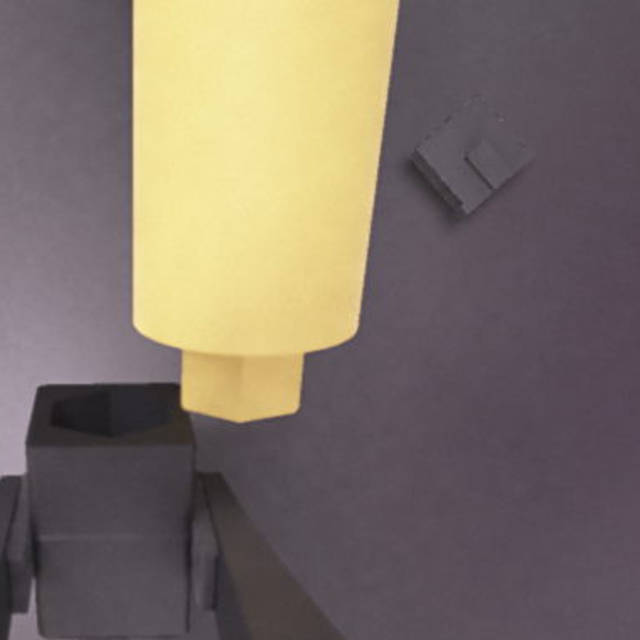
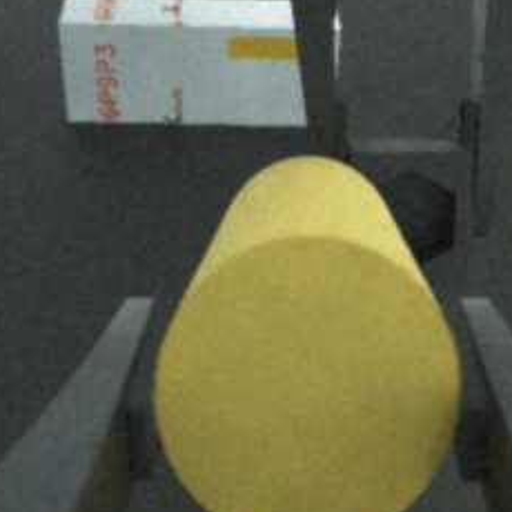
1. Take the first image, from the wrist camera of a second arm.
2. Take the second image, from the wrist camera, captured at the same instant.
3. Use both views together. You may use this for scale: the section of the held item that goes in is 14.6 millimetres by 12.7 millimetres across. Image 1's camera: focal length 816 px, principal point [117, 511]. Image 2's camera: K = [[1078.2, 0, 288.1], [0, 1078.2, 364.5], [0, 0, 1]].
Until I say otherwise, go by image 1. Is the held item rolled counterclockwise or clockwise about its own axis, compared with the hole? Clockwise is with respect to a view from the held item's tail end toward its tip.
Clockwise
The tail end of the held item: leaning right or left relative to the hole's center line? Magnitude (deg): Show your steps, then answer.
Tip at [238, 399]
30 mm back along its center line: [256, 104]
If it were straight, that would be at [256, 104]
The difference has a component of 0.0 px left
At about 10.46 px/mm, that's 0.0 / 10.46 = 0.0 mm
Its tail end leans asin(0.0 / 30) = 0° that way
Answer: 0°
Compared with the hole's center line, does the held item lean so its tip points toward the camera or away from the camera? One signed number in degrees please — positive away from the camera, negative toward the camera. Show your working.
Tip at [238, 399]
30 mm back along its center line: [256, 104]
If it were straight, that would be at [256, 104]
The difference has a component of 0.0 px away from the camera
At about 0.87 px/mm, that's 0.0 / 0.87 = 0.0 mm
Its tail end leans asin(0.0 / 30) = 0° that way
Answer: 0
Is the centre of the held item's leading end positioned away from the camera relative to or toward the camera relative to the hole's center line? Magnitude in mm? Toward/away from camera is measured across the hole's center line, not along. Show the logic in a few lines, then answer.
Tip at [238, 399], hole at [110, 411]
Gap along the axis ≈ 0.1 mm
Pushed straight in, it lands at [238, 401]
Its miss has a component of 12.5 px away from the camera
Scale that way ≈ 3.13 px/mm
Offset = 12.5 / 3.13 = 4.0 mm
Answer: Away, 4.0 mm
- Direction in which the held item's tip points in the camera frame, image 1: [0.01, 0.89, 0.46]
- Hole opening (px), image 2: [409, 220]
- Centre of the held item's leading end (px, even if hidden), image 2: [306, 240]
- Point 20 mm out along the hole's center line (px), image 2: [424, 244]
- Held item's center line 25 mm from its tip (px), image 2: [306, 275]
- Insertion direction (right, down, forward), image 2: [0.02, -0.28, 0.96]
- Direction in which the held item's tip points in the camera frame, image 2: [0.02, -0.28, 0.96]
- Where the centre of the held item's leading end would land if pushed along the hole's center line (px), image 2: [306, 240]
